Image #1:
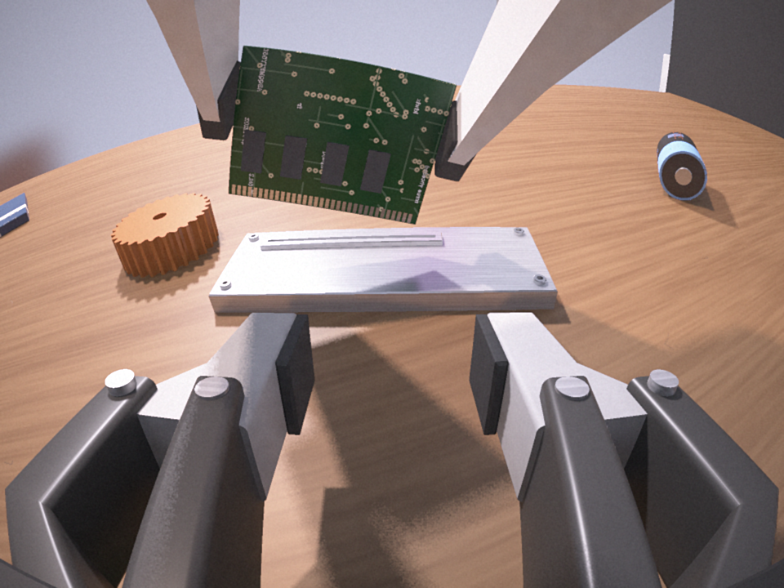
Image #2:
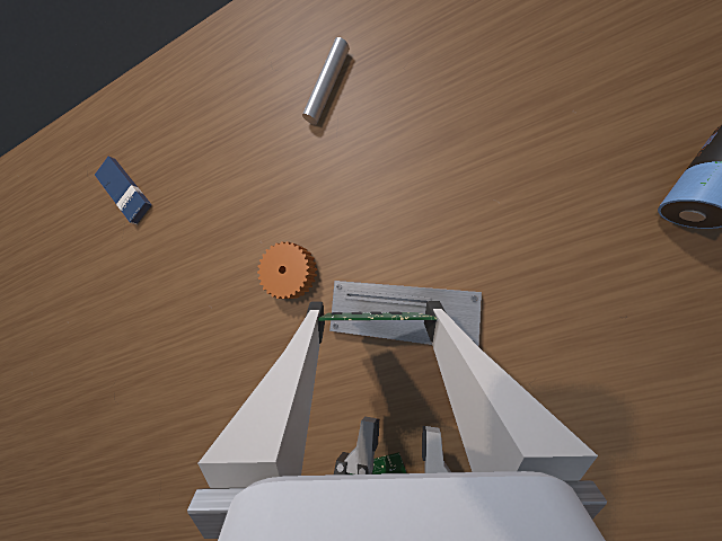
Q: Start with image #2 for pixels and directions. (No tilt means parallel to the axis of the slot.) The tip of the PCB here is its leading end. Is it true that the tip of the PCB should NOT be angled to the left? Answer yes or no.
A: yes
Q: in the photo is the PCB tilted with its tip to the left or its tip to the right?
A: left
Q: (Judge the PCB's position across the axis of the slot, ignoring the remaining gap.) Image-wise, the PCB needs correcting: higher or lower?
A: Higher
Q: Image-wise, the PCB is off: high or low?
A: Low
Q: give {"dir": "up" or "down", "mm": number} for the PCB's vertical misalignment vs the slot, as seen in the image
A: {"dir": "down", "mm": 12}
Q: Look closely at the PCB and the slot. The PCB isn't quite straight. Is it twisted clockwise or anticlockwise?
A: anticlockwise
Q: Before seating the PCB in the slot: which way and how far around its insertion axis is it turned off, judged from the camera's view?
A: counterclockwise 6°
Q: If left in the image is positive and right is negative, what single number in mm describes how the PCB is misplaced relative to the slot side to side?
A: +7 mm
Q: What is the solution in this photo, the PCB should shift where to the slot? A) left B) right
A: B
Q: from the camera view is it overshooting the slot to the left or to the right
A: to the left
